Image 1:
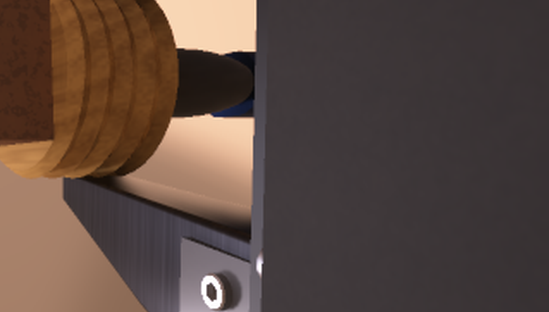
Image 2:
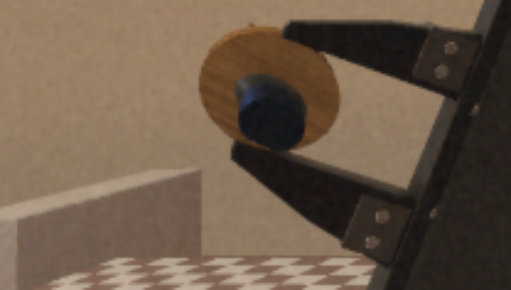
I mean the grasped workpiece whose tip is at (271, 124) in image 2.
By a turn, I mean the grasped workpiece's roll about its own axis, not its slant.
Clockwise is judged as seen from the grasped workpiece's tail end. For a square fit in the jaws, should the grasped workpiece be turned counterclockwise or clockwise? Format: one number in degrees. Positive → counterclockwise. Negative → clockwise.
-8
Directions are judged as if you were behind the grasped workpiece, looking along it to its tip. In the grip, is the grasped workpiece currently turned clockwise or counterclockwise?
Counterclockwise
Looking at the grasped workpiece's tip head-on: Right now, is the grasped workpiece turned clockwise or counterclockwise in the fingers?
Clockwise
